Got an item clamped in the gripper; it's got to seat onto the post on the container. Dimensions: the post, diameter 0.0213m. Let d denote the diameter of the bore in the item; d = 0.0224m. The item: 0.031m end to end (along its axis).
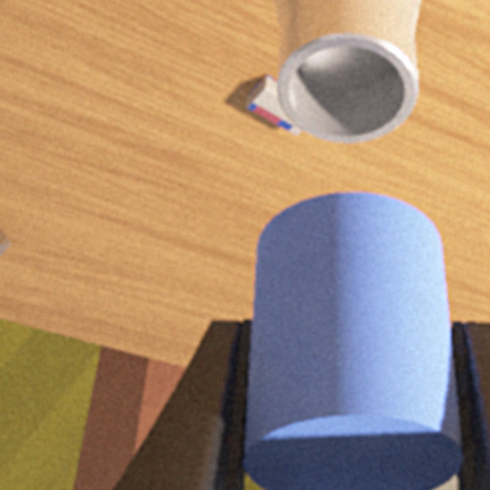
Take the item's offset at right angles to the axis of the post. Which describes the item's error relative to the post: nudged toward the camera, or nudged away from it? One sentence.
It's nudged away from the camera.

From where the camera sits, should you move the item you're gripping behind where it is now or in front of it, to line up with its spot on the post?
In front

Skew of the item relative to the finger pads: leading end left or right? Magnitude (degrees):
2° left

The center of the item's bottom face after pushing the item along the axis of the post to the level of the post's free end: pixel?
(348, 118)

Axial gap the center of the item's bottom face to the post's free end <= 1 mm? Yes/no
No

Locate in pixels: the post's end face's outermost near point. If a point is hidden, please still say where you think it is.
(347, 37)

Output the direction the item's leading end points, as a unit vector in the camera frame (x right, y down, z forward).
[-0.03, -0.82, 0.58]

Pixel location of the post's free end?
(347, 93)

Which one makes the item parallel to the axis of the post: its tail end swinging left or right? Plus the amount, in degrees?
1° left

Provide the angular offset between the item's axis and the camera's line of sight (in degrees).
52

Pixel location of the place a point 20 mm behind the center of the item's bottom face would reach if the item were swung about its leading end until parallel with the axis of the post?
(349, 379)

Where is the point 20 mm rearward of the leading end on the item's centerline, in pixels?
(351, 379)
